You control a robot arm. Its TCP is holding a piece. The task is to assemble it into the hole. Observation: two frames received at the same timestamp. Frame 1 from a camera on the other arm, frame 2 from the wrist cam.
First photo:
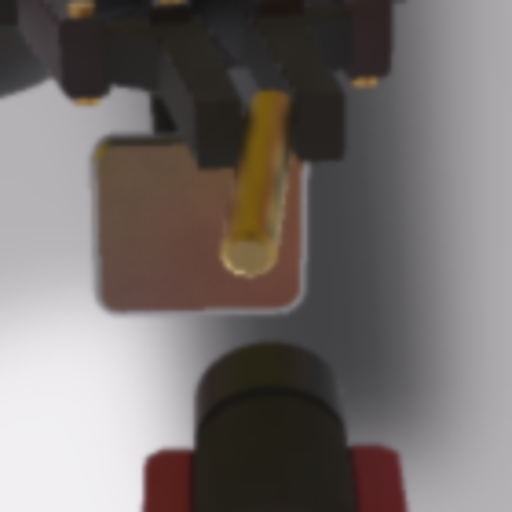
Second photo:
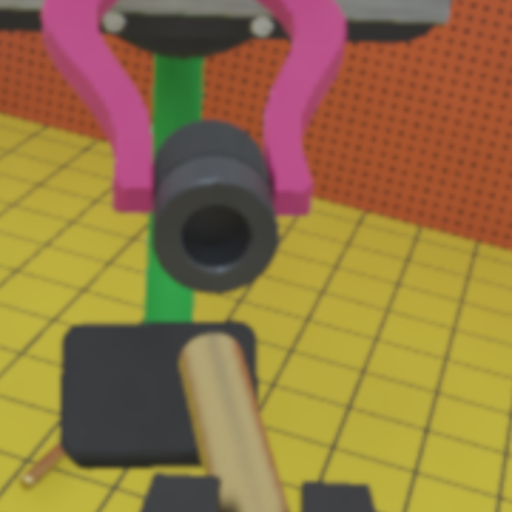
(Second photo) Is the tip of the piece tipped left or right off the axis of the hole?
Left
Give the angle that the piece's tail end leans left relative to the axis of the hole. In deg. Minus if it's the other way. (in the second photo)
-6
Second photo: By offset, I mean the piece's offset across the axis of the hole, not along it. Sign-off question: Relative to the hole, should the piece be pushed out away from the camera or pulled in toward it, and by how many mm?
In toward the camera, 3.0 mm
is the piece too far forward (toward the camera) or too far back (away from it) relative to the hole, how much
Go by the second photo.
too far back, 3.0 mm
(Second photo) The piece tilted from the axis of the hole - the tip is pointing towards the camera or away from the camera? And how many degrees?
Towards, 6 degrees
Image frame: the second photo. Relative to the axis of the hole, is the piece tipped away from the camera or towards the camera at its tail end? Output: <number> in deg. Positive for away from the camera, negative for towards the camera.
6
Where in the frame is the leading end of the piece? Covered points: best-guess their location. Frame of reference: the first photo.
(248, 257)
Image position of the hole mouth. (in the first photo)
(267, 399)
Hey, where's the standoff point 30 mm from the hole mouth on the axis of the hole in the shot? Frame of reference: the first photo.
(259, 251)
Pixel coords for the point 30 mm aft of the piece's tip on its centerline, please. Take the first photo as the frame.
(269, 119)
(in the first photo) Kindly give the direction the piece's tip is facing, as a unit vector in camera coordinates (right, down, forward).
[-0.15, 0.74, -0.65]
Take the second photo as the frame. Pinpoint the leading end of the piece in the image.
(209, 355)
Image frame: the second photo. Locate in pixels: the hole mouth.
(216, 238)
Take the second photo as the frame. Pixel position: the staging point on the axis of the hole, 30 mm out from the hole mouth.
(228, 358)
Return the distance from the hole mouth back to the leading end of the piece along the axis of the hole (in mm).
23.7 mm
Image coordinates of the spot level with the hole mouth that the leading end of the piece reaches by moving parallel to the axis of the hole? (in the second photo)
(202, 261)
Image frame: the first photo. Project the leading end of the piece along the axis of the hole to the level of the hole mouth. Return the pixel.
(253, 376)
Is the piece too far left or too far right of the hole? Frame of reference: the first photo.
left
